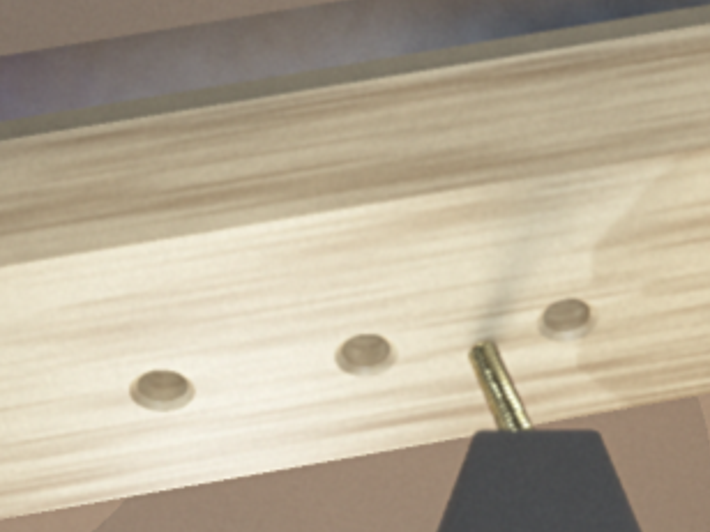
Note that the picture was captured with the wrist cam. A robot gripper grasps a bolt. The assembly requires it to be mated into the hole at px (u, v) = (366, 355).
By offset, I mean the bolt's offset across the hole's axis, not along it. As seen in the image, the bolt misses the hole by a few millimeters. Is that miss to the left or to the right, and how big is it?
To the right, 10.8 mm
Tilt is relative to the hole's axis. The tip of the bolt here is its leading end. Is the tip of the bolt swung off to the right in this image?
No.
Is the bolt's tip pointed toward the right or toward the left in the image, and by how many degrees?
Toward the left, 11°
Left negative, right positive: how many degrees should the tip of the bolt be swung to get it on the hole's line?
11°
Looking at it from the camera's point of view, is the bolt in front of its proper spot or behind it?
behind
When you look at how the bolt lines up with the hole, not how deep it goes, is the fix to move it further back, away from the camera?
No
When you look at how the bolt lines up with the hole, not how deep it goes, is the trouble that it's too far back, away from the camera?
Yes
